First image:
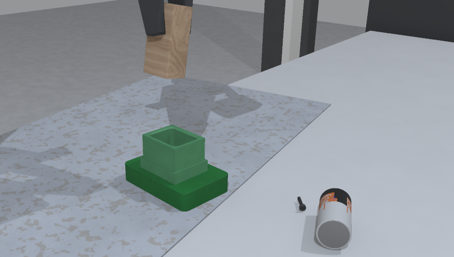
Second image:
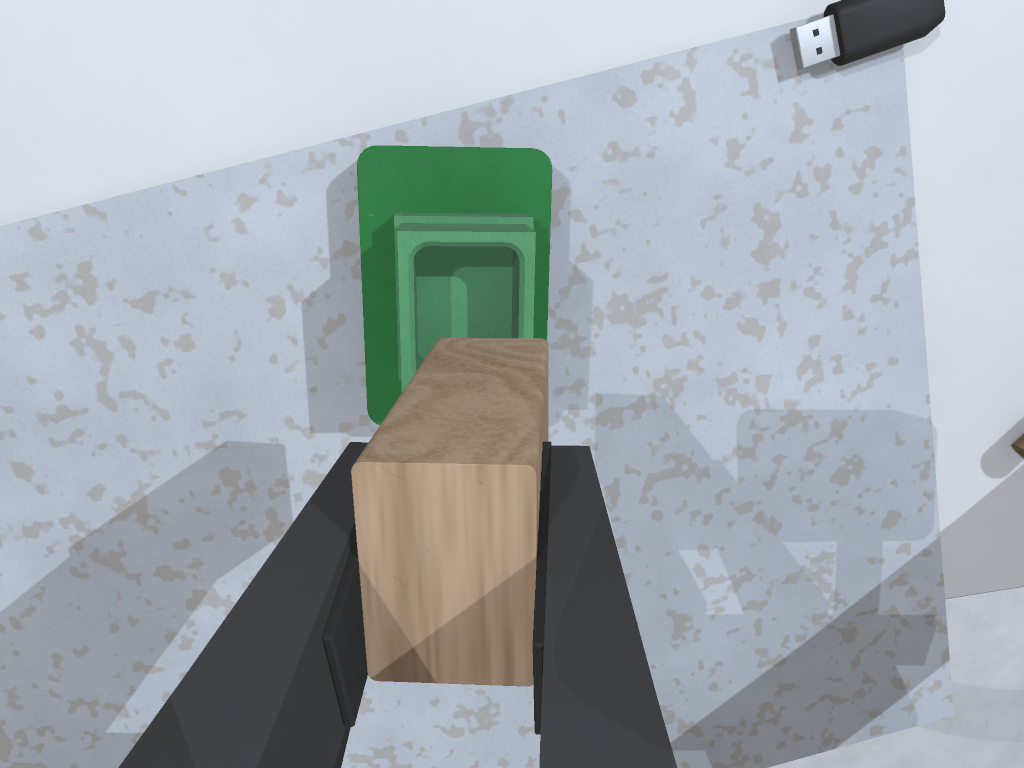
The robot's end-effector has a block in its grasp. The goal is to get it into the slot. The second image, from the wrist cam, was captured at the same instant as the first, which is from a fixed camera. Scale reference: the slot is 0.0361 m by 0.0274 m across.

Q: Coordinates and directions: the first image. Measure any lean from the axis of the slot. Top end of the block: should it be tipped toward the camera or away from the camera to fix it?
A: toward

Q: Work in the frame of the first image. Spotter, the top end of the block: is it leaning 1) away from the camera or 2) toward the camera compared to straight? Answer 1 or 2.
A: 1

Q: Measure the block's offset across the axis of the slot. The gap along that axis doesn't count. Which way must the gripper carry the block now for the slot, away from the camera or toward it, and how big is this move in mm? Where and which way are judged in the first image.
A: Toward the camera, 4 mm.

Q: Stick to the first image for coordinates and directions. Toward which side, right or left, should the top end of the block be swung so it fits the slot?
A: left

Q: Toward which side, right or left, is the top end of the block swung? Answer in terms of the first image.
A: right

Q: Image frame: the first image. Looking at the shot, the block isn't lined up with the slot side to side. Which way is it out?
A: Left

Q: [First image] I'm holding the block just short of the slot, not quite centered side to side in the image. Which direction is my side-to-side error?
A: Leftward.

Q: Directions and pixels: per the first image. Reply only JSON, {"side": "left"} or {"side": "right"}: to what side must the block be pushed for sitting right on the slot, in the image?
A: {"side": "right"}
